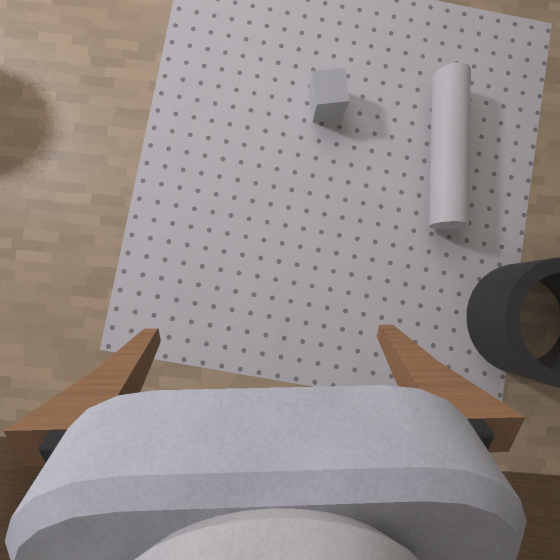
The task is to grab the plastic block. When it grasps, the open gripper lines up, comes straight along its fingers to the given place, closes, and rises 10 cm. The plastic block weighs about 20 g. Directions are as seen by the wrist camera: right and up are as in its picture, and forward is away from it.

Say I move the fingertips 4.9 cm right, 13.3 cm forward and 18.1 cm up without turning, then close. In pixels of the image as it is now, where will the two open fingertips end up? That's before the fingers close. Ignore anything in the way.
[278, 88] and [388, 88]

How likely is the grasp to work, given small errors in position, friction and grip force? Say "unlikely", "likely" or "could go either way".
could go either way
